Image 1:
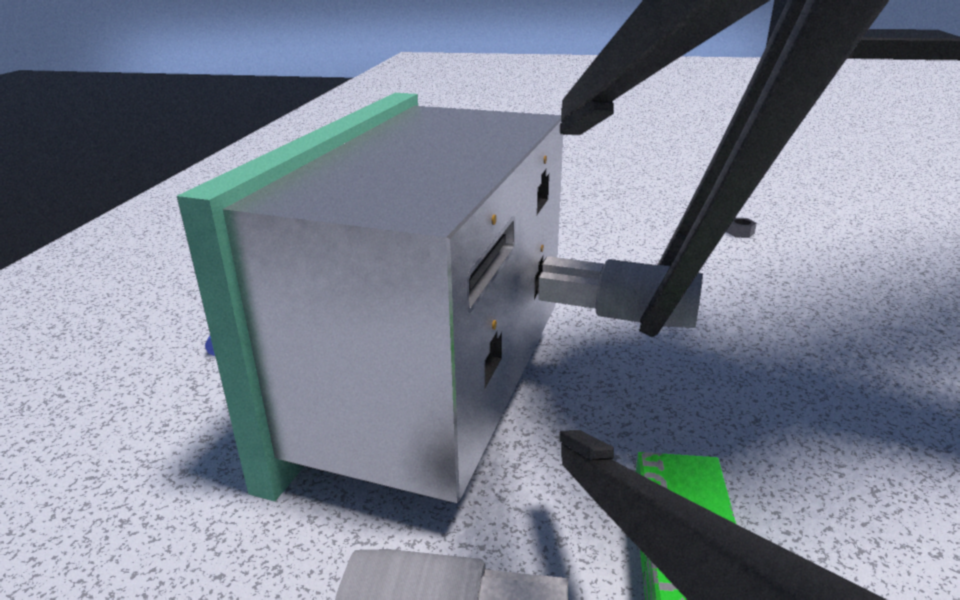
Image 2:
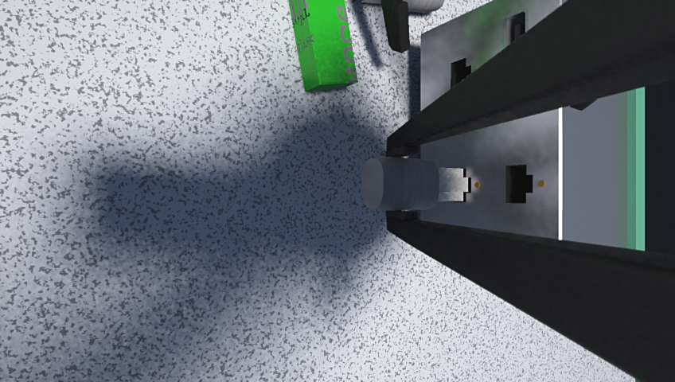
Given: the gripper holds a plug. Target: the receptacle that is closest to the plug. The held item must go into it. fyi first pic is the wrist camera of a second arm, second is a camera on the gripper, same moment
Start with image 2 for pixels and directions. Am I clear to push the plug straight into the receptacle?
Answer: Yes. It's lined up and straight, so guide it straight in.
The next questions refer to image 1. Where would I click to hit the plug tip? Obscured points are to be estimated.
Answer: (543, 279)
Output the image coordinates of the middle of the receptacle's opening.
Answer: (540, 278)
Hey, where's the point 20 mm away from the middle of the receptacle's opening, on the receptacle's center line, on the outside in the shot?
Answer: (617, 288)
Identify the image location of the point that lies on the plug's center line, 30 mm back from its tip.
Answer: (661, 295)
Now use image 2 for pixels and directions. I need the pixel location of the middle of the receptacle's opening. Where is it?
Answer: (458, 185)
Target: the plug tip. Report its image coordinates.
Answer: (456, 184)
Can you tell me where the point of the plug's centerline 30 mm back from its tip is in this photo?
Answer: (393, 183)
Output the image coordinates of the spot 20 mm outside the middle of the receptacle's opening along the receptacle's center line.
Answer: (418, 184)
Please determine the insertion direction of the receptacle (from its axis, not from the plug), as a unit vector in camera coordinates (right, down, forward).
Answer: [0.84, 0.00, 0.54]
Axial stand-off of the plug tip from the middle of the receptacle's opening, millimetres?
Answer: 1.0 mm
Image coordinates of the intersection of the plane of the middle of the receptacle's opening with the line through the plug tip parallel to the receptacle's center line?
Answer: (458, 185)
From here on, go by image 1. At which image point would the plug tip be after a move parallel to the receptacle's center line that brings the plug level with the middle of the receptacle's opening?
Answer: (540, 278)
